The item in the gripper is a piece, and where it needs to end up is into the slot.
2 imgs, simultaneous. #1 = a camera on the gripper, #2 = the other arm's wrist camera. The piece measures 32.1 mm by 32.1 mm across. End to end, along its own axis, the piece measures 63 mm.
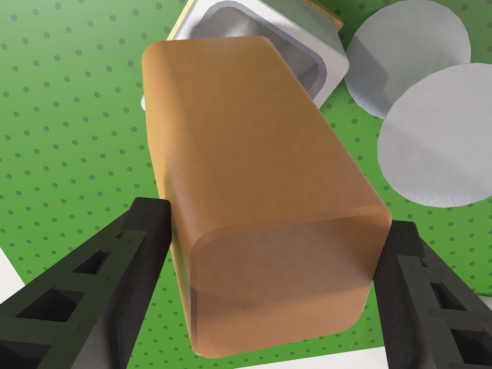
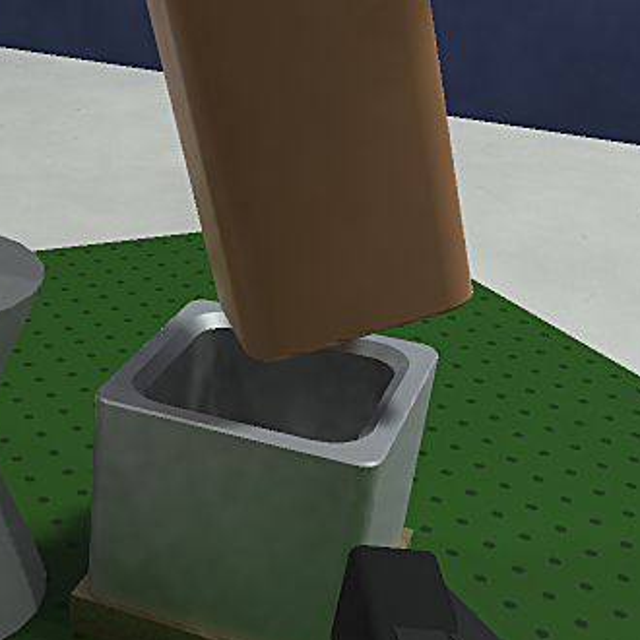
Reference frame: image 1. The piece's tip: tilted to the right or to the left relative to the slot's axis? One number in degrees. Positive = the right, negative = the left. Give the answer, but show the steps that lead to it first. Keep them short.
Tip at x=208, y=97
50 mm back along its center line: x=265, y=235
If it were straight, that would be at x=183, y=213
The difference has a component of 85.9 px to the right
At about 5.67 px/mm, that's 85.9 / 5.67 = 15.1 mm
Its back end leans asin(15.1 / 50) = 18° that way, so its tip points to the left
So: -18
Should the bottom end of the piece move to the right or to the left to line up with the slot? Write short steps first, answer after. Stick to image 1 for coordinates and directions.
Tip at x=208, y=97, slot at x=242, y=86
Gap along the axis ≈ 11.7 mm
Pushed straight in, it lands at x=212, y=79
Its miss has a component of 30.6 px to the left
Scale that way ≈ 3.68 px/mm
Offset = 30.6 / 3.68 = 8.3 mm
So: right
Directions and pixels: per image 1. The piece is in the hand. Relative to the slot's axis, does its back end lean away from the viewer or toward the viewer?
away
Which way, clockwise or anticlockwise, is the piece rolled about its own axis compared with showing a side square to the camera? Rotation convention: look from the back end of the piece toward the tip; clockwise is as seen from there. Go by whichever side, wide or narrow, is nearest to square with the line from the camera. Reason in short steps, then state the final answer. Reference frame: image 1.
Across its tip, its midline runs from x=148, y=102 to x=266, y=92
Square to the camera, that would run from x=153, y=120 to x=264, y=74
So it's rolled about 20° clockwise
So: clockwise
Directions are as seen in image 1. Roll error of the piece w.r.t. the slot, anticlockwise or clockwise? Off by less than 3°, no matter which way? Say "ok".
anticlockwise
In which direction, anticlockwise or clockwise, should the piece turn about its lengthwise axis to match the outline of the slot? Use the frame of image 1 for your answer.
clockwise
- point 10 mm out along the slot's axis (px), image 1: x=241, y=101
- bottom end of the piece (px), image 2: x=338, y=304
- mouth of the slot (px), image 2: x=273, y=370
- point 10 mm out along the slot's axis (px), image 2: x=280, y=311
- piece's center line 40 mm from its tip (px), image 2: x=284, y=32
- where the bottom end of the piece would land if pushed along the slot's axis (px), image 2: x=327, y=374
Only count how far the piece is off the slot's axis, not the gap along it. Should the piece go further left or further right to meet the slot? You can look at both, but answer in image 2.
left
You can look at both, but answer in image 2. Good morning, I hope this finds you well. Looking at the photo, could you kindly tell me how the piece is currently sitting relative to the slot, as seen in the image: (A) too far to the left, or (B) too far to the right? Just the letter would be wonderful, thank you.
B
